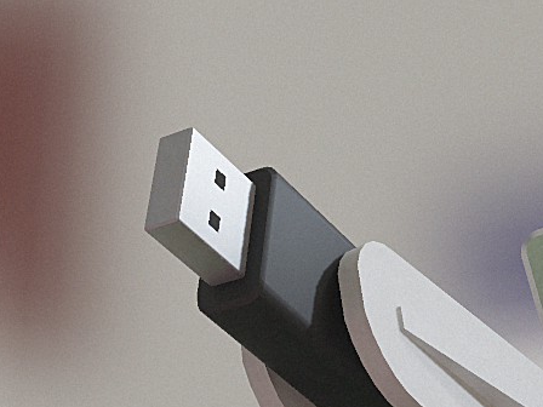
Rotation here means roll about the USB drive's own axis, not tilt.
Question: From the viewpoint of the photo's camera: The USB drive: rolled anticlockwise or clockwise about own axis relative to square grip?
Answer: clockwise

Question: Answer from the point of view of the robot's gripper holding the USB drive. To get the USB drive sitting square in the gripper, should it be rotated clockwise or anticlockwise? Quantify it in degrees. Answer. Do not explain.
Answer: clockwise, 10°

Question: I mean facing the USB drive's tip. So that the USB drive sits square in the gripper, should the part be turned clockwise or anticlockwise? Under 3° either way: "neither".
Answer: anticlockwise

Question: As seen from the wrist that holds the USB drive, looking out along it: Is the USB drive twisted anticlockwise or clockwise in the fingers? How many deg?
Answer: anticlockwise, 10°
